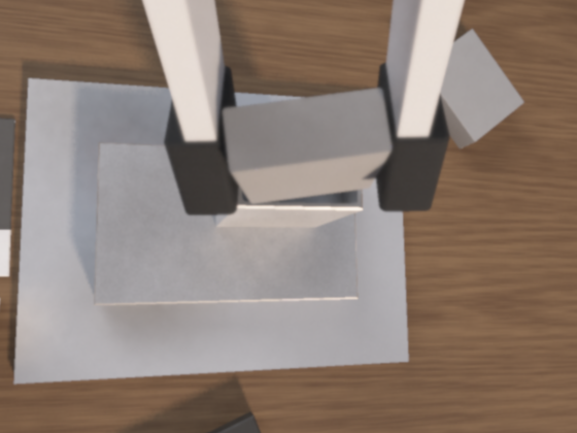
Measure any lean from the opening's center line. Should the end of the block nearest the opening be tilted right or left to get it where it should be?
left
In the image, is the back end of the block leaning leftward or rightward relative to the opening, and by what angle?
Leftward, 15.4°
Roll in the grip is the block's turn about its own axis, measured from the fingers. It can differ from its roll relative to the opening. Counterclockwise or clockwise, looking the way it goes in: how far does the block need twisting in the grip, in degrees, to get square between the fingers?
clockwise, 6.6 degrees
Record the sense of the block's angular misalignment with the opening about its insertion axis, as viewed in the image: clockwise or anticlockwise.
anticlockwise
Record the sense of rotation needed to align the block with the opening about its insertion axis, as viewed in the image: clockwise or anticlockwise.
clockwise
